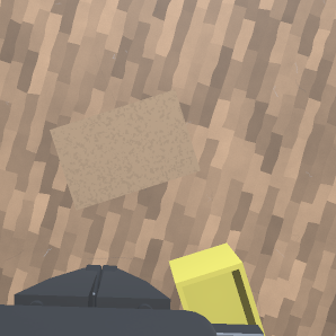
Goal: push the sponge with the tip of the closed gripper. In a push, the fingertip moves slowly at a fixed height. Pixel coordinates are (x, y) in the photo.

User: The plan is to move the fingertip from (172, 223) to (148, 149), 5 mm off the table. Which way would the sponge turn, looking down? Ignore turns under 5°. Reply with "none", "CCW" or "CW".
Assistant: CCW
